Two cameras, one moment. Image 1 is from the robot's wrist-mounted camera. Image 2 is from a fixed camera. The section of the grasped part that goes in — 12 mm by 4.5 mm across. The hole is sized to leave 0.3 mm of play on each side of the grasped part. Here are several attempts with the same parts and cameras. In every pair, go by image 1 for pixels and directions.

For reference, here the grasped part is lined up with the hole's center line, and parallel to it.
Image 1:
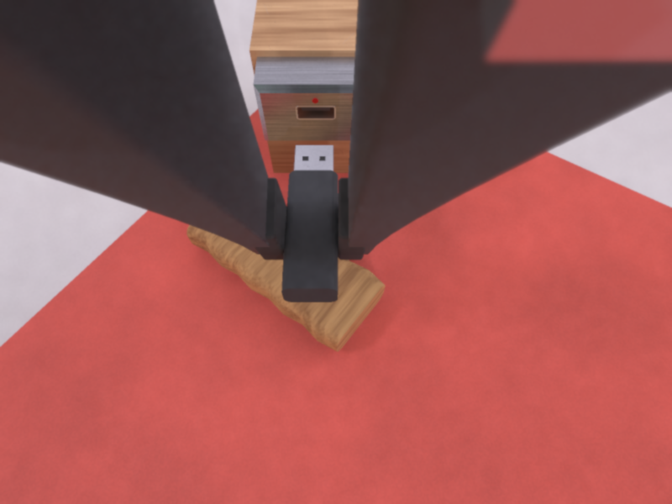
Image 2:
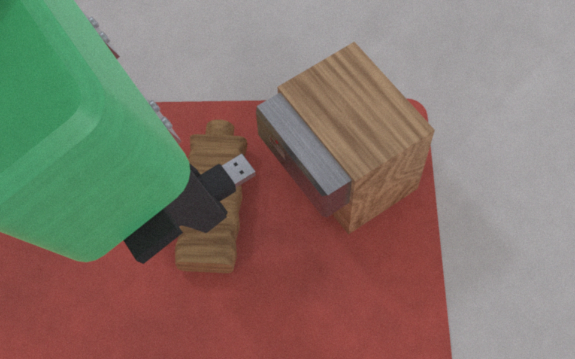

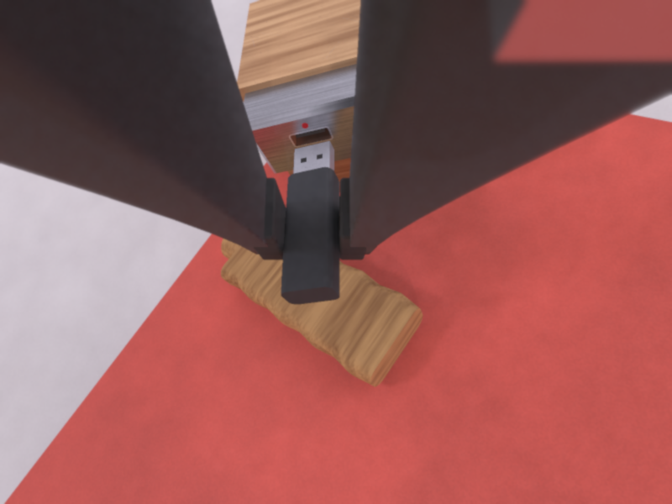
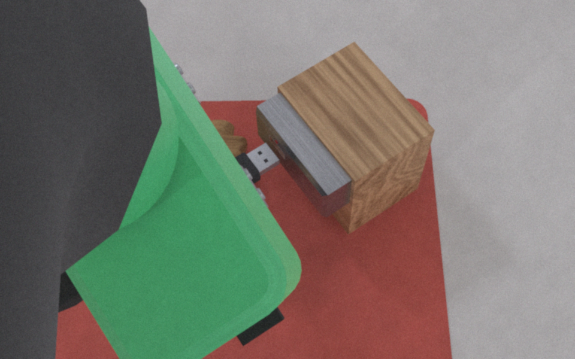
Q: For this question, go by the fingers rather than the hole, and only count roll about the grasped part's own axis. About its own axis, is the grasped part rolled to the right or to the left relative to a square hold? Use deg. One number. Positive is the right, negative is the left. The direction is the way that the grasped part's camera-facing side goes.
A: -18
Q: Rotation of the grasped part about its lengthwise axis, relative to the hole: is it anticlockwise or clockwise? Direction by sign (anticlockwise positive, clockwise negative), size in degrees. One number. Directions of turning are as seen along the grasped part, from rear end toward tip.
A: 1
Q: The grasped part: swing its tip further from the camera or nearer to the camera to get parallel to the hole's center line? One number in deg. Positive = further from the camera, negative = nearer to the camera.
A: 0
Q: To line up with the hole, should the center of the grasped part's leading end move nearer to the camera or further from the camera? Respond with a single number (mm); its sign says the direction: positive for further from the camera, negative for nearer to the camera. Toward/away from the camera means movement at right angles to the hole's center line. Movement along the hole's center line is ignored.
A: -2
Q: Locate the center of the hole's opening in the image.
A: (311, 137)
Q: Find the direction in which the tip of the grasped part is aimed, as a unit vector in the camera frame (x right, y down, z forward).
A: [0.00, -0.88, 0.47]

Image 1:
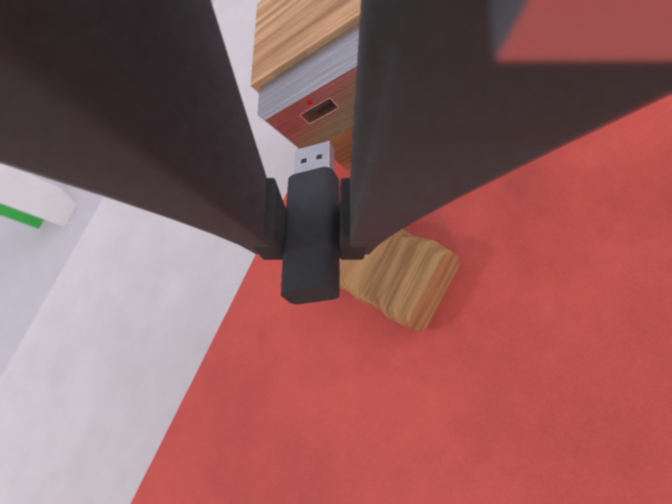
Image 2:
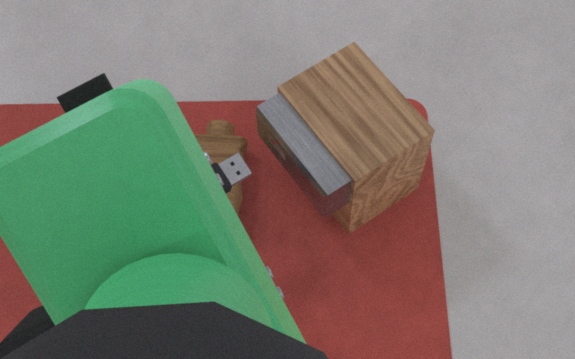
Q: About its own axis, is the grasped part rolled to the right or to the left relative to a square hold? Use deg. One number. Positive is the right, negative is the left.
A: -21
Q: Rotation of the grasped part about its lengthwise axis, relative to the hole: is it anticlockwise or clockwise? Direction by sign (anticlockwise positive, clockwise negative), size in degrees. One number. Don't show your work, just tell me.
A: -14
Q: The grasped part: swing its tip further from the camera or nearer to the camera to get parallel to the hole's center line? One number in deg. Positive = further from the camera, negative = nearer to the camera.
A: -3
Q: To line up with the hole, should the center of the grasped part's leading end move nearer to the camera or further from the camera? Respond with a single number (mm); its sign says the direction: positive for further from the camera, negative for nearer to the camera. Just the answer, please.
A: 2
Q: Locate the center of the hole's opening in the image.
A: (319, 111)
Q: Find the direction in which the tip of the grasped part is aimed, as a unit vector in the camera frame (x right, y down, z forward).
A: [0.00, -0.88, 0.48]
